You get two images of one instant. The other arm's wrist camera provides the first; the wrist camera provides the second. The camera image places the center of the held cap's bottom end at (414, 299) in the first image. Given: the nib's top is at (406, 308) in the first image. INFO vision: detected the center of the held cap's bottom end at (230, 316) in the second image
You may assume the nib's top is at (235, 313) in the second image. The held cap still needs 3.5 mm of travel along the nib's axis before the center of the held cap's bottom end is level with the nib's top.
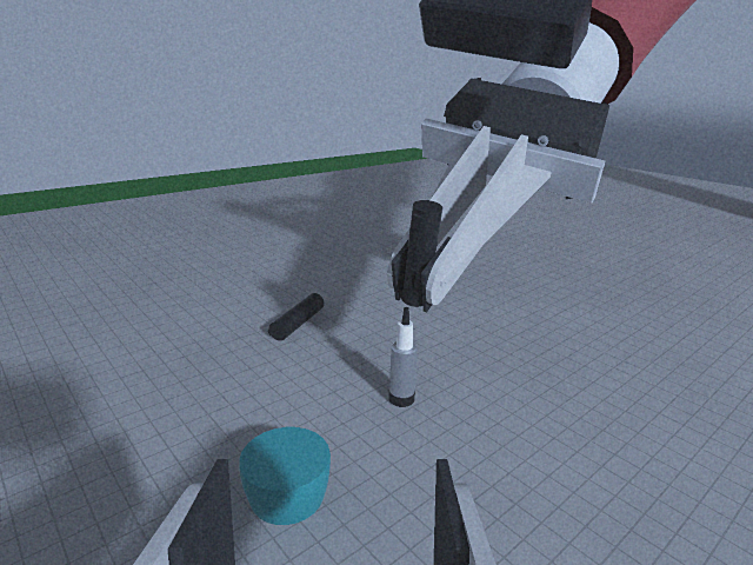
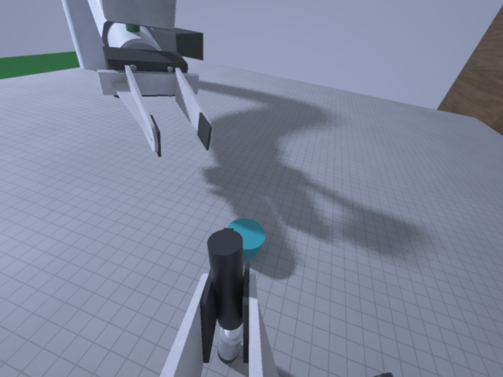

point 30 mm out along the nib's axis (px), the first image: (409, 241)
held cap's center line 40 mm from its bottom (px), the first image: (426, 214)
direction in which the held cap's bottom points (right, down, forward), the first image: [-0.08, 0.84, 0.54]
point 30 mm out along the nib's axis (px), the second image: (243, 276)
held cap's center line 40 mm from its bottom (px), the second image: (225, 248)
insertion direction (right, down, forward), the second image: [-0.13, 0.79, 0.60]
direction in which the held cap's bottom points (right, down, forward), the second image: [0.00, 0.86, 0.52]
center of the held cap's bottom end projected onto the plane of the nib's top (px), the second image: (230, 319)
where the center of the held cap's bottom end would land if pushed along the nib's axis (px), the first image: (414, 306)

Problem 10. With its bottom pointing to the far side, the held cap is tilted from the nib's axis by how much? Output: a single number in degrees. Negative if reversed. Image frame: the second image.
-5

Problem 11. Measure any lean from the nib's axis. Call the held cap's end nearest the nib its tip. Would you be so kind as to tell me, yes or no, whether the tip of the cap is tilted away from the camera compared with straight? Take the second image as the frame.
No

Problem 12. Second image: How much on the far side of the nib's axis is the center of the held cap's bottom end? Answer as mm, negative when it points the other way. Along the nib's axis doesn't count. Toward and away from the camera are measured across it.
-3

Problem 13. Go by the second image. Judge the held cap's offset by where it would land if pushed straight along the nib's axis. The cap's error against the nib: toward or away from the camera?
Toward

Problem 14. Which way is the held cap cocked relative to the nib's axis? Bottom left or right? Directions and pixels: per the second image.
right

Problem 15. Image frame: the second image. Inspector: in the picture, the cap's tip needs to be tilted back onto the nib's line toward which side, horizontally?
Left

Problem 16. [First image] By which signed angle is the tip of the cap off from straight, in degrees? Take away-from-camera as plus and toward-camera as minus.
+9°

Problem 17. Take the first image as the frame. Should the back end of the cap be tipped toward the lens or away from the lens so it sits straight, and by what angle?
Away from the lens, 9°
